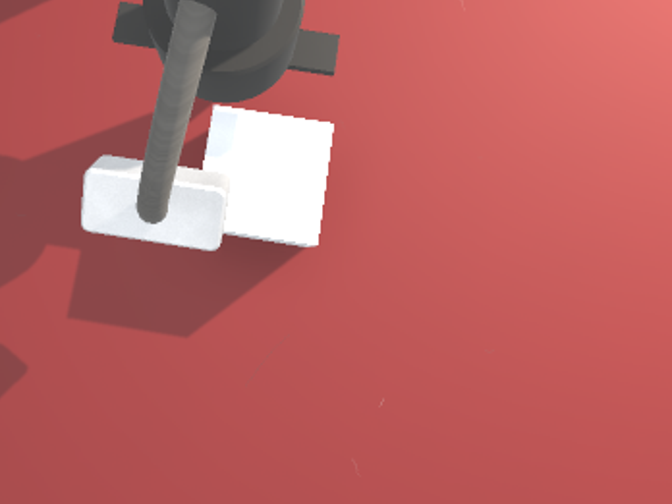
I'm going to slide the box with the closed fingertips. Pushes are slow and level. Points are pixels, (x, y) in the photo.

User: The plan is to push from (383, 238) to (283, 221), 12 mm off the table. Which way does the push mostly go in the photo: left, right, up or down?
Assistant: left

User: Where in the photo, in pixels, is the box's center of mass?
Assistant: (262, 179)

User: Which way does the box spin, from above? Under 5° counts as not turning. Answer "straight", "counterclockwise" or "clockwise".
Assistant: clockwise
